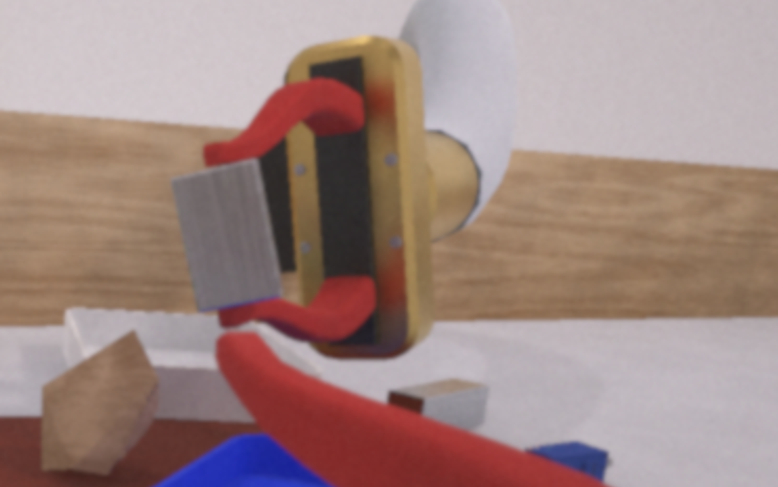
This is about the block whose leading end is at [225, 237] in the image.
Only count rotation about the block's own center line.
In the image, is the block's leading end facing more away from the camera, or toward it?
Toward
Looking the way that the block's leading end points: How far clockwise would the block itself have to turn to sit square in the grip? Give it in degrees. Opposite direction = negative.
-6
